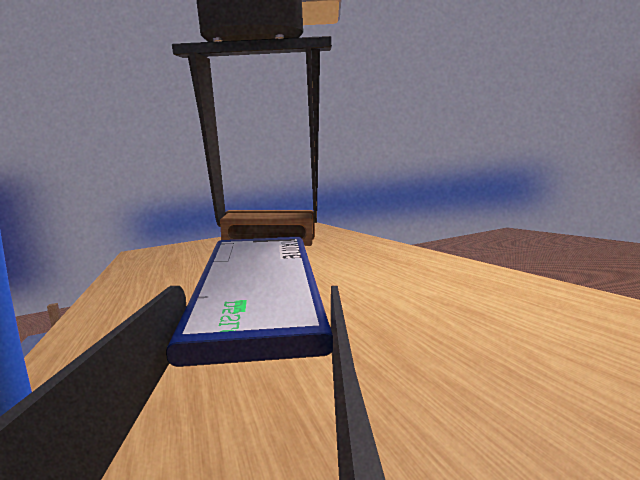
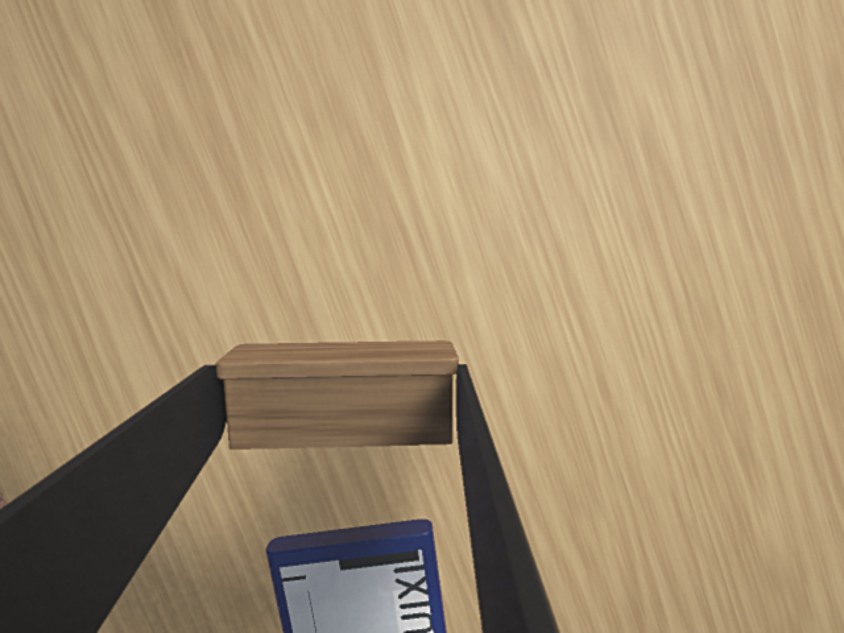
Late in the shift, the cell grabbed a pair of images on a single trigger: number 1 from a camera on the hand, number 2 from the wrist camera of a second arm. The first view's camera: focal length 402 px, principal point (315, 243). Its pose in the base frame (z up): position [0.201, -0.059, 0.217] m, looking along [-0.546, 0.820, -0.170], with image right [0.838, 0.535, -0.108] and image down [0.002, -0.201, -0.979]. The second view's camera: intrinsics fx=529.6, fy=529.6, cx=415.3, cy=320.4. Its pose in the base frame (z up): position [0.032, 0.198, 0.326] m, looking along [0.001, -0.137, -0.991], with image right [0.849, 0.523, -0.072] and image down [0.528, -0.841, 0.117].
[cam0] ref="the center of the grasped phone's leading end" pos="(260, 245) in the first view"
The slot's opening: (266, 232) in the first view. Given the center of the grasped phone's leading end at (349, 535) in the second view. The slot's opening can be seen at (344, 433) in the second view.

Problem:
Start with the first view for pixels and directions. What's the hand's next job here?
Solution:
Tilt the grasped phone's rear end 7° left, pivoting on its tip. Then guide it straight in.

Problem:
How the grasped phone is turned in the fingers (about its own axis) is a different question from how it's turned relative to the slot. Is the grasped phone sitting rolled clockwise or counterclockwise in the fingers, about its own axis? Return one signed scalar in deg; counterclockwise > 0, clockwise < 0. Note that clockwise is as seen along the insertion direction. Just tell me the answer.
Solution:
1
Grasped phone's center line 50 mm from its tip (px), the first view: (257, 274)
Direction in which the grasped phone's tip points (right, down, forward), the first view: [-0.11, -0.26, 0.96]
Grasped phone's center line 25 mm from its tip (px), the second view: (361, 607)
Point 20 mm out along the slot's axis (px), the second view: (347, 498)
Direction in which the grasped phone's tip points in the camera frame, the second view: [-0.12, -0.97, -0.21]
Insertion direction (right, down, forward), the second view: [-0.01, -0.98, -0.19]
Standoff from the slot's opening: 32.0 mm
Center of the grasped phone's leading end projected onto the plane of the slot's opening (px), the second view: (345, 432)
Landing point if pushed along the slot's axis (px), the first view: (266, 232)

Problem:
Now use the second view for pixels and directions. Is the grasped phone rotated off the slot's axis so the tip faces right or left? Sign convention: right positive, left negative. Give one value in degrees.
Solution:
-7

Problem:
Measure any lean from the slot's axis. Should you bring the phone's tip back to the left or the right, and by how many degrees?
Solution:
The right, 7°
